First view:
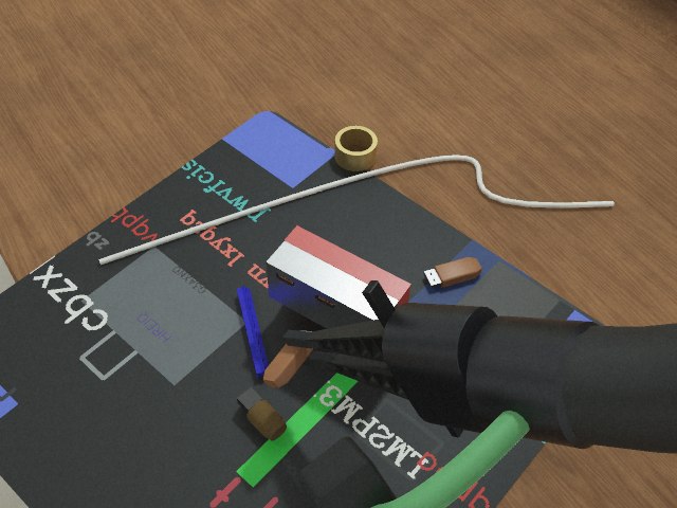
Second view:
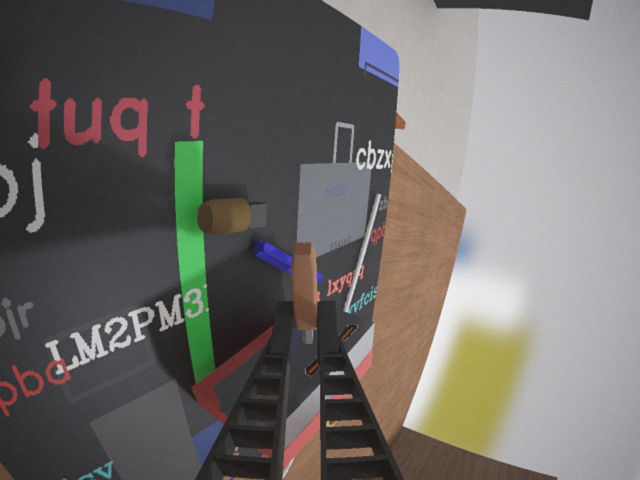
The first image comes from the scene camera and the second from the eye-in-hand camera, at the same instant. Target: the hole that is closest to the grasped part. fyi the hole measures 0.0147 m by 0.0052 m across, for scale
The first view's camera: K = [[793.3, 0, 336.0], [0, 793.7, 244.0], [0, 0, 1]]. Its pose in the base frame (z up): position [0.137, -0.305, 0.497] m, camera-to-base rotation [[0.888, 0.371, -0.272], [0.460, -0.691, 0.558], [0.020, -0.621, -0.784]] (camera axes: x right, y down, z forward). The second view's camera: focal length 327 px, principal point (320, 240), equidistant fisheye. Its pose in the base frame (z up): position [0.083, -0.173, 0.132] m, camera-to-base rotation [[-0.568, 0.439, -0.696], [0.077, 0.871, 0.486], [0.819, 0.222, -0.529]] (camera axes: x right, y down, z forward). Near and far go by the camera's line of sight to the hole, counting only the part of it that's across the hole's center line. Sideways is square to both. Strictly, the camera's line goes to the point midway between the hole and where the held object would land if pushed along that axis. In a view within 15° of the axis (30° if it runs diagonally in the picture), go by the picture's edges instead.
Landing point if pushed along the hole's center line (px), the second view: (310, 372)
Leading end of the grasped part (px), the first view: (309, 333)
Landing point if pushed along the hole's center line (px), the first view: (331, 305)
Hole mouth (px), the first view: (325, 301)
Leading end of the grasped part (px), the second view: (307, 334)
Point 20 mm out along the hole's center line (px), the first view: (308, 323)
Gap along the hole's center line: 26 mm
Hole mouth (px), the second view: (315, 365)
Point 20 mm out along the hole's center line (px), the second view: (314, 336)

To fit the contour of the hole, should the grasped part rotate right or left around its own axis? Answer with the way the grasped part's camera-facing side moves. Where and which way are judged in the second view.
Left
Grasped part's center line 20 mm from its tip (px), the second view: (305, 298)

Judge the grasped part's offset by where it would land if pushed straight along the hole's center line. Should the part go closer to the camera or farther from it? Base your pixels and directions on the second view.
Farther

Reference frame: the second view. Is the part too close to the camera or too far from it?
Too close
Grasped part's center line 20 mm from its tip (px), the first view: (292, 355)
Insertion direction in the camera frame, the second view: [0.03, 0.91, 0.42]

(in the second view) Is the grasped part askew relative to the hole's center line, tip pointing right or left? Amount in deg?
0 degrees
